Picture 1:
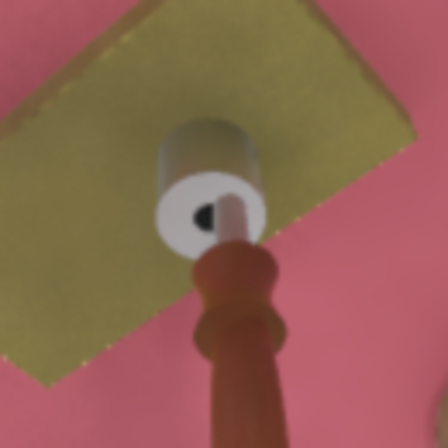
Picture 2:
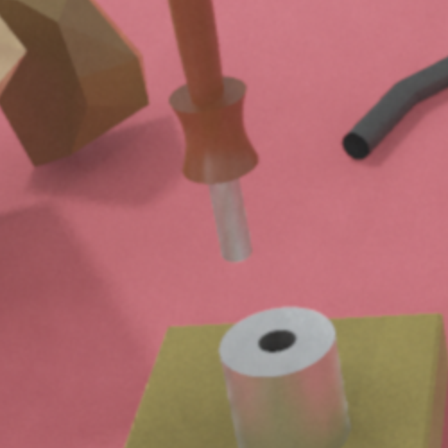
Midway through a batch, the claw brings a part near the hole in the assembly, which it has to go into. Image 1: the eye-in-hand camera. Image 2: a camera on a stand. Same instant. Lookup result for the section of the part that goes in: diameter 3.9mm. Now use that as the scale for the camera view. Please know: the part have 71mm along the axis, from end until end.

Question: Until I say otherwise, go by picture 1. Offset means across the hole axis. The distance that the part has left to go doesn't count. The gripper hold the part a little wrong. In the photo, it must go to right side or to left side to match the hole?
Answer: Left side

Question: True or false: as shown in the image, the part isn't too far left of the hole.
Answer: True

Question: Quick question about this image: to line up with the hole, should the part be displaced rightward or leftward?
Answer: It should be displaced leftward.

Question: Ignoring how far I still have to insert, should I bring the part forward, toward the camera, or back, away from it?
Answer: I should bring it back.

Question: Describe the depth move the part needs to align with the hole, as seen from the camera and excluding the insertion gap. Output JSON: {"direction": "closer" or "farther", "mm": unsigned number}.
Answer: {"direction": "farther", "mm": 7.7}

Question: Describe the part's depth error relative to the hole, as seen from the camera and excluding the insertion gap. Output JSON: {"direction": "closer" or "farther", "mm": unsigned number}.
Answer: {"direction": "closer", "mm": 7.7}
